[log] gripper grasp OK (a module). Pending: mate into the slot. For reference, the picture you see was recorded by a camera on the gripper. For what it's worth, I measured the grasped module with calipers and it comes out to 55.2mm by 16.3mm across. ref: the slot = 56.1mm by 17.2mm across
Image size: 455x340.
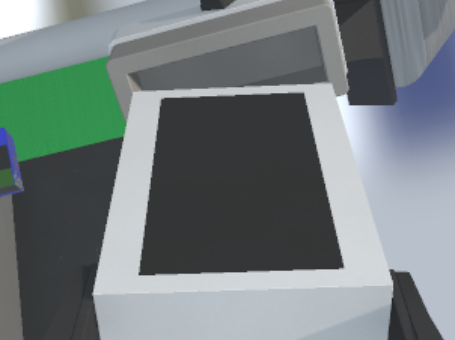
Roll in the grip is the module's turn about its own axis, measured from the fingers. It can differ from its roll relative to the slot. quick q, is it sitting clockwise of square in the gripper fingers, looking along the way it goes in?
no

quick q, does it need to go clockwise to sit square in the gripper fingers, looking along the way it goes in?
yes

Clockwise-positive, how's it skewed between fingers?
-3°

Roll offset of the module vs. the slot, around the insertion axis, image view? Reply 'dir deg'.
cw 13

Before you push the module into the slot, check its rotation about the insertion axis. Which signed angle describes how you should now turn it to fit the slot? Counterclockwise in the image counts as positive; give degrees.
+13°

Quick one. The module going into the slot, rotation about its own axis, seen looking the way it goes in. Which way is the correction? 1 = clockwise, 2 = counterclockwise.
2

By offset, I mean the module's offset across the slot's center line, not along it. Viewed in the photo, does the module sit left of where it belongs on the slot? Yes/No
No

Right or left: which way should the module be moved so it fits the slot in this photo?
left

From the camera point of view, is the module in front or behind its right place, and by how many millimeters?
Behind, 6.0 mm

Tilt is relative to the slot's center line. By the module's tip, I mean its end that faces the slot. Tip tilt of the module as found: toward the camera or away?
As found, the tip is tilted 4° toward the camera.

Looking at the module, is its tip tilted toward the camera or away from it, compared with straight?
toward
